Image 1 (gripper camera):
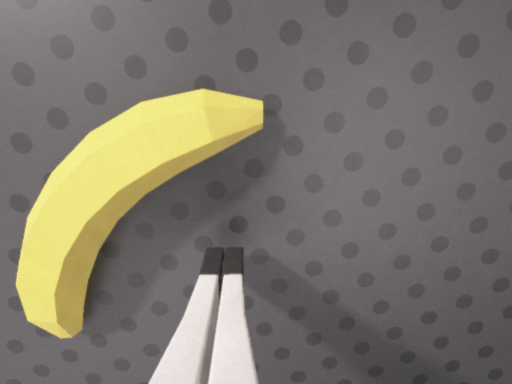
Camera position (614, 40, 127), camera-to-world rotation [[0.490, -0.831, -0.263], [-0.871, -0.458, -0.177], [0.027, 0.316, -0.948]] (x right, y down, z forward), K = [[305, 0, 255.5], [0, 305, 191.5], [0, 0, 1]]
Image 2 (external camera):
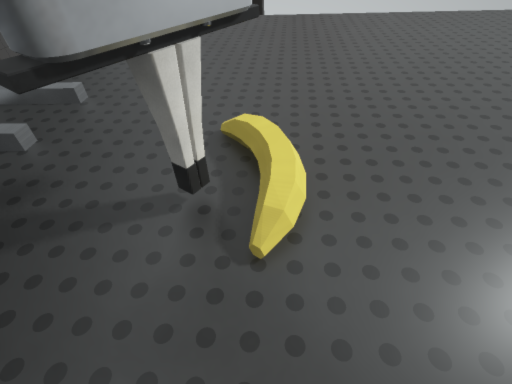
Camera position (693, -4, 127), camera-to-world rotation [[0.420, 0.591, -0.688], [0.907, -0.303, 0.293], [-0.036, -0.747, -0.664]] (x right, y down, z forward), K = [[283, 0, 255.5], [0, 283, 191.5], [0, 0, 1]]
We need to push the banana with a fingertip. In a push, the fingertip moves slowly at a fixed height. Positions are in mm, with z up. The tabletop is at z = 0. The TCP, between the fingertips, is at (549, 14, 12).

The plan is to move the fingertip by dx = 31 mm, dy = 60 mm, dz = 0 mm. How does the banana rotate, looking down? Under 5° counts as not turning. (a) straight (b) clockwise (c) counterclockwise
c

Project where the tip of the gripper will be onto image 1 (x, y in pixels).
(118, 127)

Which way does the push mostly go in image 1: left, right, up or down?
up

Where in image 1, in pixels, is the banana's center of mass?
(102, 207)
